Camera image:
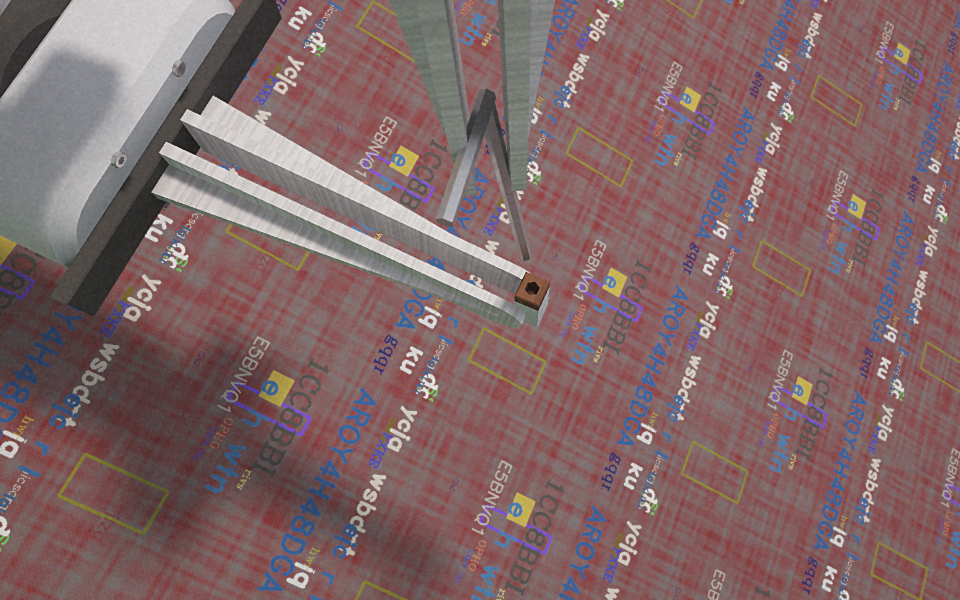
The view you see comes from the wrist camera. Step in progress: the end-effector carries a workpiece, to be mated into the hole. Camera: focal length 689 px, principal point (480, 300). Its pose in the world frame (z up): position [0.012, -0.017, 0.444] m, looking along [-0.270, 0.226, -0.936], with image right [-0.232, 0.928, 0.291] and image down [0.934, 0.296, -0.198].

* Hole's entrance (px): (532, 288)
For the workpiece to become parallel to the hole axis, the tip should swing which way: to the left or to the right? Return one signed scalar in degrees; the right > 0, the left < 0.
-6
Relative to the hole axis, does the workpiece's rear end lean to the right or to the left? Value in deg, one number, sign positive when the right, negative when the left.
-6
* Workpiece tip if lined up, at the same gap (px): (532, 278)
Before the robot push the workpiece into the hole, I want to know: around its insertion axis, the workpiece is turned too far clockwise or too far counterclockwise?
Too far counterclockwise
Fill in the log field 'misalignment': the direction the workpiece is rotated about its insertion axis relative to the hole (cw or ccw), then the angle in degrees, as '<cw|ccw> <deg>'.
ccw 9
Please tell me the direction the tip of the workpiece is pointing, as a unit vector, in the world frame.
[0.02, 0.46, -0.89]
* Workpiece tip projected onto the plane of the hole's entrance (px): (525, 266)
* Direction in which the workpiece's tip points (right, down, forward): [0.17, 0.34, 0.93]
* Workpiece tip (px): (525, 255)
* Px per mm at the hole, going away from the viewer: 3.3
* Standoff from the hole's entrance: 8.8 mm
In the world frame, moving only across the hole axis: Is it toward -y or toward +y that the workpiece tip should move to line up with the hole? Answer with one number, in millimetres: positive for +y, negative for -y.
3.1
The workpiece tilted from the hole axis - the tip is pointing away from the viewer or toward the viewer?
Toward
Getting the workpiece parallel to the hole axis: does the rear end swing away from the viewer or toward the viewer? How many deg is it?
Toward, 3°
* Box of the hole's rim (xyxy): [525, 281, 539, 294]
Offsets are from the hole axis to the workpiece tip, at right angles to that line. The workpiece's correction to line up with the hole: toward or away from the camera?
Toward
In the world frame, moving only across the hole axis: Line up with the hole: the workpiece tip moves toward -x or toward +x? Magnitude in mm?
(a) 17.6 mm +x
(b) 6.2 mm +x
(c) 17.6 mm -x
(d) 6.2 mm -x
b
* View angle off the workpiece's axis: 24°
